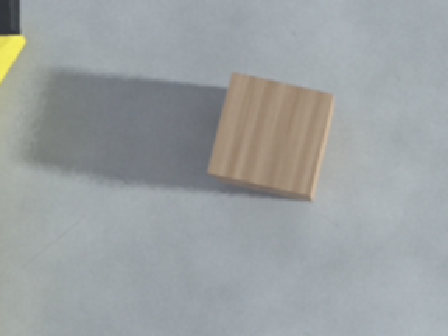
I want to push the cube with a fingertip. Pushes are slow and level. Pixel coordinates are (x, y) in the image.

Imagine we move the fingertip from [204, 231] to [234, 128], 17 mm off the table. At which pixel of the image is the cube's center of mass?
[273, 139]

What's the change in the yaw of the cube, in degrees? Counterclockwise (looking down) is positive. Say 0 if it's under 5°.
-43
